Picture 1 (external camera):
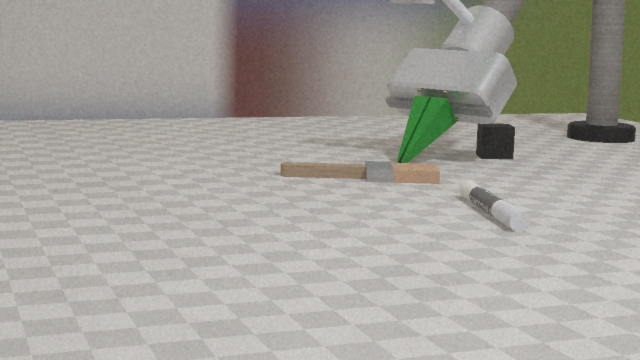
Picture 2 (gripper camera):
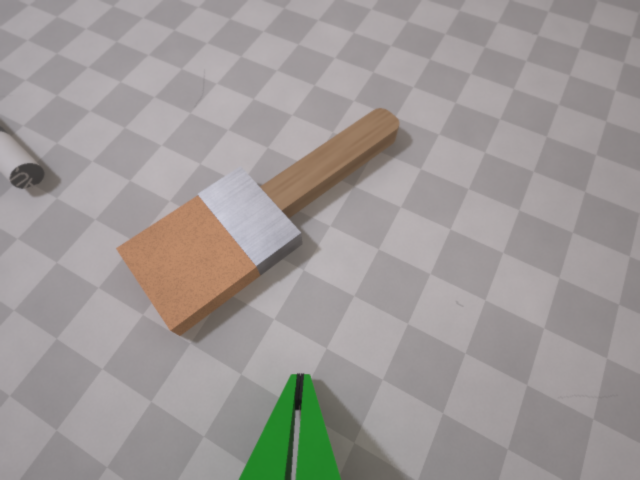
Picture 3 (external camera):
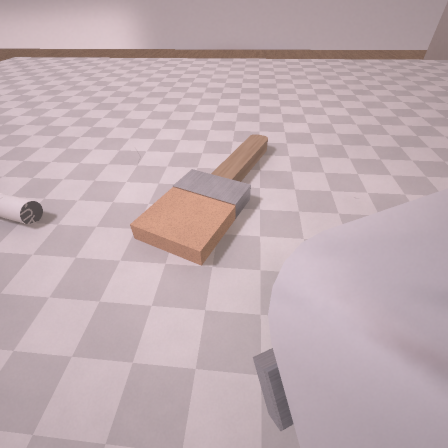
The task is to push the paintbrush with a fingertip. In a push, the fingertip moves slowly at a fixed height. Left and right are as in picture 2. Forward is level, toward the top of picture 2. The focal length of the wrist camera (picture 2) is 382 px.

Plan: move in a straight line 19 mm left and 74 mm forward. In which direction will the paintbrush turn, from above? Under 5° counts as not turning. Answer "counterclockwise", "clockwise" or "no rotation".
no rotation
